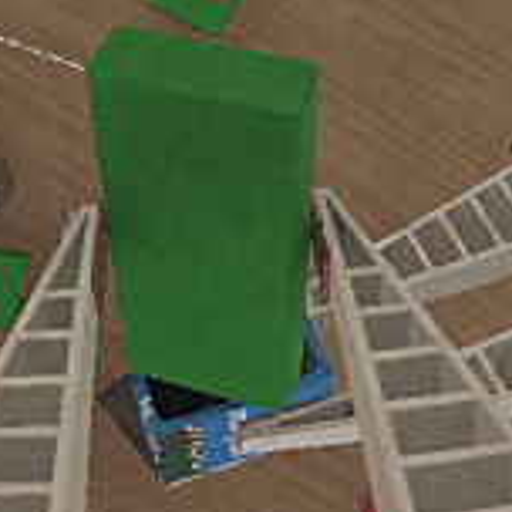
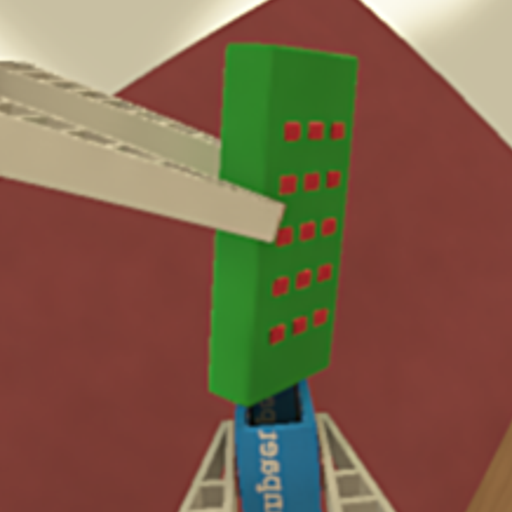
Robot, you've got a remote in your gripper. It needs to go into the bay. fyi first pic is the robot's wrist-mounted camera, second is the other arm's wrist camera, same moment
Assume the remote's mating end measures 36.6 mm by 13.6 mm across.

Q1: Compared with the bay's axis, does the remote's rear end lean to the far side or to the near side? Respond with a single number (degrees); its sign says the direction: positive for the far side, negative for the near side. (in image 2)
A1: -4

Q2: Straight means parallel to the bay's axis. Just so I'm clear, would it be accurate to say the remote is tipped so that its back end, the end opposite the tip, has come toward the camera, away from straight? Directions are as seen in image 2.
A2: Yes

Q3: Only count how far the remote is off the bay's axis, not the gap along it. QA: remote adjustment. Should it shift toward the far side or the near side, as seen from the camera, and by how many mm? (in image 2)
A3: Near side, 3.8 mm

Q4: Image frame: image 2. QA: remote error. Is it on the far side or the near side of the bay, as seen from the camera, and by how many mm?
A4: Far side, 3.8 mm

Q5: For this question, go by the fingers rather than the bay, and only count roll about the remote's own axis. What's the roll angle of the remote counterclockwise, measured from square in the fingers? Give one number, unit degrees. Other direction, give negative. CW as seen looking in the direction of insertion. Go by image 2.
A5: -23

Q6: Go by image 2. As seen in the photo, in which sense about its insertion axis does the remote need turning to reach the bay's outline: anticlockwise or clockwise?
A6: anticlockwise

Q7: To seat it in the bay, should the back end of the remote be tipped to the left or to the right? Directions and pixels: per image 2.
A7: left

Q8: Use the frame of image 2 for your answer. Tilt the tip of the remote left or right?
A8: Right
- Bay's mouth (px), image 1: [230, 370]
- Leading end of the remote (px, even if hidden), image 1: [213, 369]
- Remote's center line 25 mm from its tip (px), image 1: [210, 298]
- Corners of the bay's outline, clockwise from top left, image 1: [140, 369], [296, 316], [321, 368], [160, 425]
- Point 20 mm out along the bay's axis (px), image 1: [228, 328]
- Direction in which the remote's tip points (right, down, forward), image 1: [0.04, 0.82, 0.57]
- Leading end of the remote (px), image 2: [271, 378]
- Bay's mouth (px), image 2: [272, 395]
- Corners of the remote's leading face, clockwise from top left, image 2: [208, 391], [293, 354], [328, 367], [246, 408]
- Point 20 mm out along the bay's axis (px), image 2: [266, 321]
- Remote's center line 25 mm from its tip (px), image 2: [278, 288]
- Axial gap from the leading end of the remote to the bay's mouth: 3.1 mm
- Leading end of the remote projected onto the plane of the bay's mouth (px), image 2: [272, 389]
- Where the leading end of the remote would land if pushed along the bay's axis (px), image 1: [214, 375]

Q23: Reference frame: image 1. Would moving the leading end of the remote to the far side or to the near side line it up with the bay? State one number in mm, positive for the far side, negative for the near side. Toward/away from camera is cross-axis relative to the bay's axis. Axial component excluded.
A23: 1.0

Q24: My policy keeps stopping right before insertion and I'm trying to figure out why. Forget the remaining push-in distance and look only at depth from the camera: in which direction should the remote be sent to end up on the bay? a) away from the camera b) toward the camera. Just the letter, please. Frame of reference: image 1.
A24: a

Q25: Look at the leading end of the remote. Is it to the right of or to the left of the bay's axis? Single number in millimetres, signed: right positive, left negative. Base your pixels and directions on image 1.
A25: -3.7

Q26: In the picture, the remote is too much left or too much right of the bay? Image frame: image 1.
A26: Too much left
